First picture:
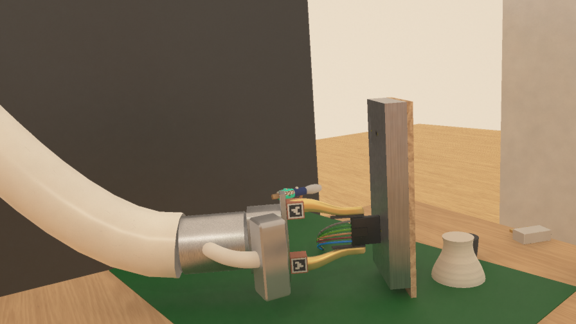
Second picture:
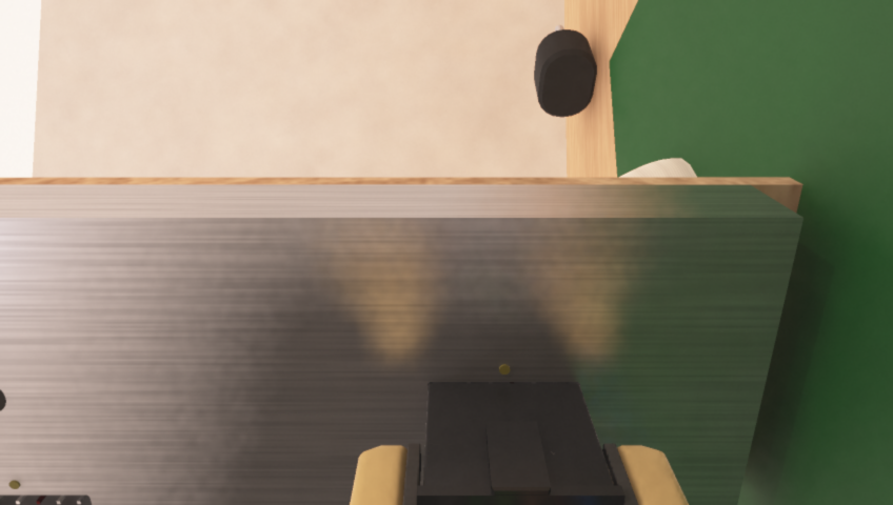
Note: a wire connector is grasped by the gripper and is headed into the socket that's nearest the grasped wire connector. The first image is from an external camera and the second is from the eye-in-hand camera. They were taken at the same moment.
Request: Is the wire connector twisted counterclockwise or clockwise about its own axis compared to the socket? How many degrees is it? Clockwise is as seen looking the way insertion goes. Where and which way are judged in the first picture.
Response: 0°
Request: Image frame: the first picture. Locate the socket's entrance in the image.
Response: (379, 228)
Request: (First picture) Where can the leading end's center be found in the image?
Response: (379, 228)
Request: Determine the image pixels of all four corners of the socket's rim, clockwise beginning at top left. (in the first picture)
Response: (378, 214), (379, 216), (380, 243), (379, 241)
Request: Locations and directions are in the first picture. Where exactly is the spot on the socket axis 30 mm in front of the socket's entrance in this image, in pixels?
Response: (350, 231)
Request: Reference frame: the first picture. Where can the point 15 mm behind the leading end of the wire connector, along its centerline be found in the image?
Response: (364, 230)
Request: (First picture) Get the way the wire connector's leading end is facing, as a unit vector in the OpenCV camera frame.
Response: [1.00, -0.08, 0.04]
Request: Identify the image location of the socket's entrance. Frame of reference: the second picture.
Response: (503, 397)
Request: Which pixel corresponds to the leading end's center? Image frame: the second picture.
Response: (503, 397)
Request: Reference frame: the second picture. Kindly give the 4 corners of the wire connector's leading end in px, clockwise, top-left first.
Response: (427, 382), (580, 382), (577, 412), (428, 412)
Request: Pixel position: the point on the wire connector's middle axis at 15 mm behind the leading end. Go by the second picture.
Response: (511, 451)
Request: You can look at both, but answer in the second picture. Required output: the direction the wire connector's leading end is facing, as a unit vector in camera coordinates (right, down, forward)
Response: [0.00, -0.38, 0.93]
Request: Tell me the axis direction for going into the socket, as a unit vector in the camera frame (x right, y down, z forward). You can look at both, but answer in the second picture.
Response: [0.00, -0.38, 0.93]
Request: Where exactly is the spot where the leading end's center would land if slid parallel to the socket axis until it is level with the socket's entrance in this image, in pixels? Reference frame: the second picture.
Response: (503, 397)
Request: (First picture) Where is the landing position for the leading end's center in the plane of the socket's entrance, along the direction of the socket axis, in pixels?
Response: (379, 228)
